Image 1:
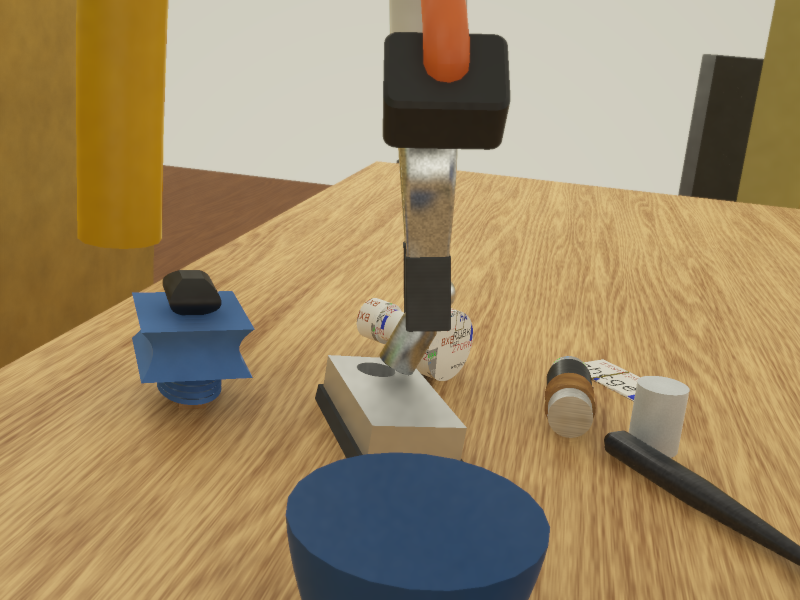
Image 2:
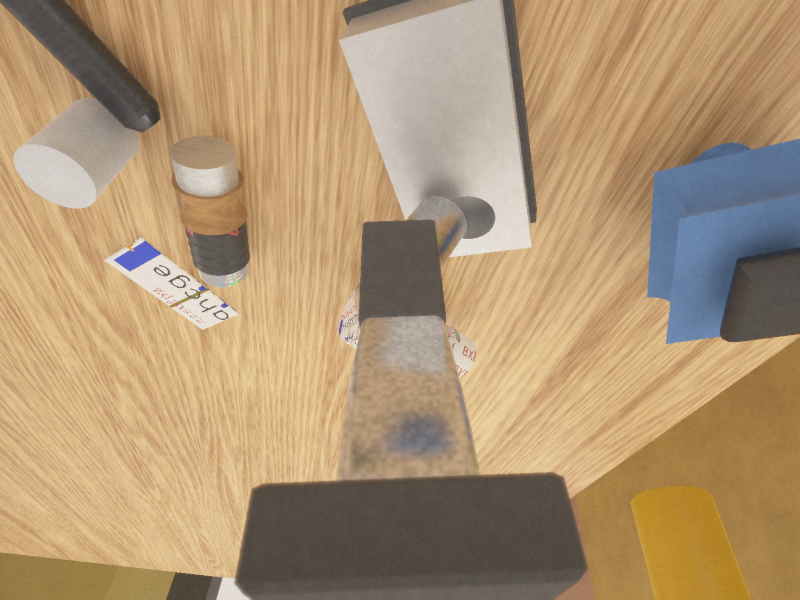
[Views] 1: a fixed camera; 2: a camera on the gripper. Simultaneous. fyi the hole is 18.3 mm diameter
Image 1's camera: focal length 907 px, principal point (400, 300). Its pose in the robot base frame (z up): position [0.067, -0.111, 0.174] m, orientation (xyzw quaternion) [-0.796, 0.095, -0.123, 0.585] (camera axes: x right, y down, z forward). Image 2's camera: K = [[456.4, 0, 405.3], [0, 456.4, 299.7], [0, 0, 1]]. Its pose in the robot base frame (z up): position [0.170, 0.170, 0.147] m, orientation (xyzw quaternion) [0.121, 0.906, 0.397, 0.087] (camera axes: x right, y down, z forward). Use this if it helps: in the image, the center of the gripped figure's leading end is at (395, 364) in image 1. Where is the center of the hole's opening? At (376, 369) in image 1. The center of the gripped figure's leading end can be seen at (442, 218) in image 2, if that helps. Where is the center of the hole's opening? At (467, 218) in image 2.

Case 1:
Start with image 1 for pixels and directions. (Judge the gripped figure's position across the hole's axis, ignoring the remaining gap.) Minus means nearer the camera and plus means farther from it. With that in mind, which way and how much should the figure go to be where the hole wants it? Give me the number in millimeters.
+2 mm
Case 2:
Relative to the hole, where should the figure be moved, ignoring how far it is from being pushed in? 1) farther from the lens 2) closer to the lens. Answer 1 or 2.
1
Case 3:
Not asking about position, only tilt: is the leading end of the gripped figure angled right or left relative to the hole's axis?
Left
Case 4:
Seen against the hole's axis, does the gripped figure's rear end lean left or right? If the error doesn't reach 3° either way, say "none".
Right
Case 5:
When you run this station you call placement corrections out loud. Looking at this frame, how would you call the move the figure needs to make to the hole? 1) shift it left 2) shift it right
1
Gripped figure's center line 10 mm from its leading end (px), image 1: (406, 346)
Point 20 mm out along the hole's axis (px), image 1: (382, 329)
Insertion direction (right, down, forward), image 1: [-0.16, 0.95, 0.26]
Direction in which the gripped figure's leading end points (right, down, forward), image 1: [-0.49, 0.84, 0.22]
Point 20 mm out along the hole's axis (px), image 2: (464, 259)
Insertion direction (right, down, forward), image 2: [0.14, -0.75, 0.65]
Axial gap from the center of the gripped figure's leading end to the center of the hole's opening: 5 mm
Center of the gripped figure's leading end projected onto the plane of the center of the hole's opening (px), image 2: (443, 209)
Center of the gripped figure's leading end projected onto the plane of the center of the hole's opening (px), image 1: (393, 374)
